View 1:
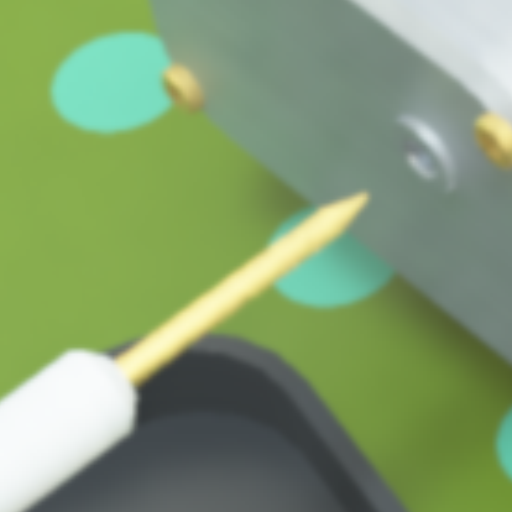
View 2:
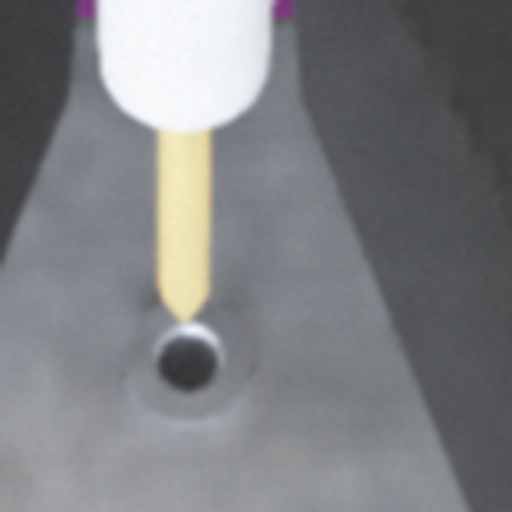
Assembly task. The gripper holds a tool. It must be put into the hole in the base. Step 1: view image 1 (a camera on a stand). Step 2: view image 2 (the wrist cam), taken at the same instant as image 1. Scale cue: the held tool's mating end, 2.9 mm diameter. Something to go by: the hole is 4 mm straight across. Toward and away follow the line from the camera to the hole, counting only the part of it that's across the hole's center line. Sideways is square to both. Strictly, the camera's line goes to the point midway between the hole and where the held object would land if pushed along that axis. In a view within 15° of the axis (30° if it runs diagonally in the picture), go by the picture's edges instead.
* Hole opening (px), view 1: [419, 158]
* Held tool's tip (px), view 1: [366, 195]
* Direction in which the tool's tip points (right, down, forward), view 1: [0.69, -0.51, 0.51]
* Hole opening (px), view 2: [188, 359]
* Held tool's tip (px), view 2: [184, 319]
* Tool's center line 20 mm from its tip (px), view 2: [184, 164]
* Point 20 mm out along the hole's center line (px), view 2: [189, 213]
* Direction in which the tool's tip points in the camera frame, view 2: [-0.03, 0.66, 0.75]
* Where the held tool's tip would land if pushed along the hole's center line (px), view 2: [184, 365]
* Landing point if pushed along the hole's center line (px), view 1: [420, 156]
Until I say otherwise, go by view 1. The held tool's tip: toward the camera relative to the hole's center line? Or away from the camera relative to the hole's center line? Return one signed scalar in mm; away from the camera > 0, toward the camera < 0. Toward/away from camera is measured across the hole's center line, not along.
-0.5
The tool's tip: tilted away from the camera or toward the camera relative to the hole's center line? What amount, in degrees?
0.0°
